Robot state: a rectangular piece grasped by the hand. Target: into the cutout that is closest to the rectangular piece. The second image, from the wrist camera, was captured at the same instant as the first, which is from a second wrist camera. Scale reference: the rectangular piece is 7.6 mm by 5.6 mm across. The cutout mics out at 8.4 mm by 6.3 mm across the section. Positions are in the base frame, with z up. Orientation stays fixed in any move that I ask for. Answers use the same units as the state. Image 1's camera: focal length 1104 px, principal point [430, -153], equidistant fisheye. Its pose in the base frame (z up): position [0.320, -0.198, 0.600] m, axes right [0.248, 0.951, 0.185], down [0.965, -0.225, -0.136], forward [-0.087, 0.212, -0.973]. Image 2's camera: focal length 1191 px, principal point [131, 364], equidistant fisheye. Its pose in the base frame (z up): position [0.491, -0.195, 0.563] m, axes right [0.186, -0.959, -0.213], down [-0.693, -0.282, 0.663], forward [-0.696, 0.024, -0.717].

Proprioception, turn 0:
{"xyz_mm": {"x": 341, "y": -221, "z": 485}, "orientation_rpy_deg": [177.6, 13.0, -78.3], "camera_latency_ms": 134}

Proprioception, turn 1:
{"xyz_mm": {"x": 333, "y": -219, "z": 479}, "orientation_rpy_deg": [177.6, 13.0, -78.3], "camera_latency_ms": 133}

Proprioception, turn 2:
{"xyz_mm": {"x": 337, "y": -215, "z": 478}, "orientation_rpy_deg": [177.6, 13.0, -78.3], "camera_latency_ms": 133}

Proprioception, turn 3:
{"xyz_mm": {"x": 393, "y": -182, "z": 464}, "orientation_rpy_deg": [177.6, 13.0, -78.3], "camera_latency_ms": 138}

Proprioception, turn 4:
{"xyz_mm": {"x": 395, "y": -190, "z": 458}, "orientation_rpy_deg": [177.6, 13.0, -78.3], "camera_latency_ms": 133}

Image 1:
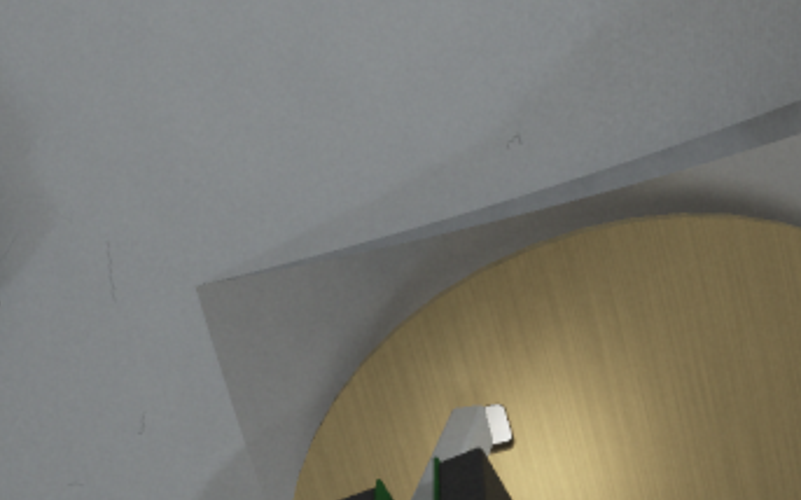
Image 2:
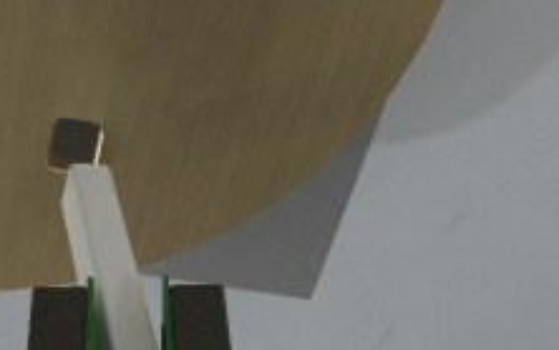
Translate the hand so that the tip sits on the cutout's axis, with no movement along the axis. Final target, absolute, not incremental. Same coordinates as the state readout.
{"x": 398, "y": -188, "z": 458}

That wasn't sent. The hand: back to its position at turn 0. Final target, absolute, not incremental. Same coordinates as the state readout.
{"x": 341, "y": -221, "z": 485}
